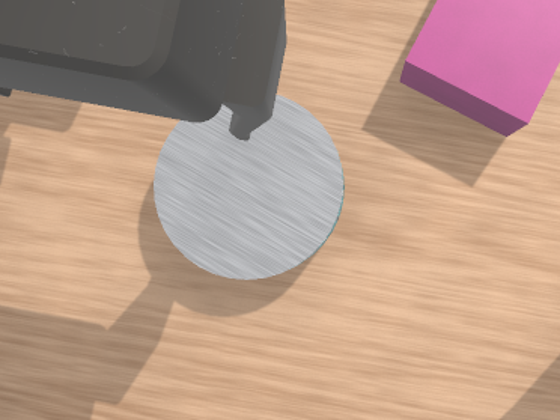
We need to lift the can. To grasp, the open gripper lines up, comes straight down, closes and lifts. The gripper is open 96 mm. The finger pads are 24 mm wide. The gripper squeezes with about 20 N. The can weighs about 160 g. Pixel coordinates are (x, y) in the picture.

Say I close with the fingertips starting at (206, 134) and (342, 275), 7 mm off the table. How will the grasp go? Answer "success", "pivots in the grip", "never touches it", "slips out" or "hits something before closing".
hits something before closing
